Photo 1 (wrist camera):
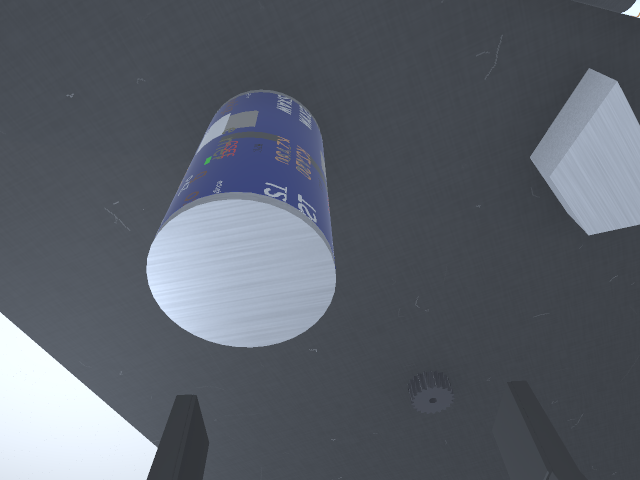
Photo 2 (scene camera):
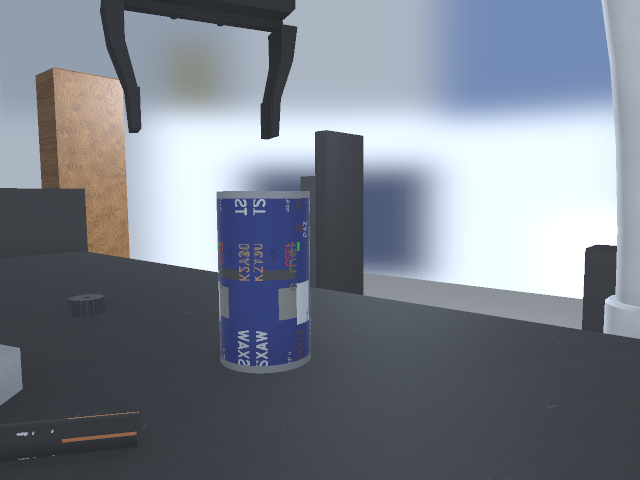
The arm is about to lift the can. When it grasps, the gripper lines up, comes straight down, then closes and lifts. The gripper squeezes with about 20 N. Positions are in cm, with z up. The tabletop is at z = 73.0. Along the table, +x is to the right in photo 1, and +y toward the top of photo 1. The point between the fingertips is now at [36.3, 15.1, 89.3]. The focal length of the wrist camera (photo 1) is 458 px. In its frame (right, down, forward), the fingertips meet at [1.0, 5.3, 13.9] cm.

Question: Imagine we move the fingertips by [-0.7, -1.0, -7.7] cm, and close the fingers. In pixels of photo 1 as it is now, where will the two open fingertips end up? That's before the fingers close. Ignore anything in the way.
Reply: [220, 283] and [417, 275]

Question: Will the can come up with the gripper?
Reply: No
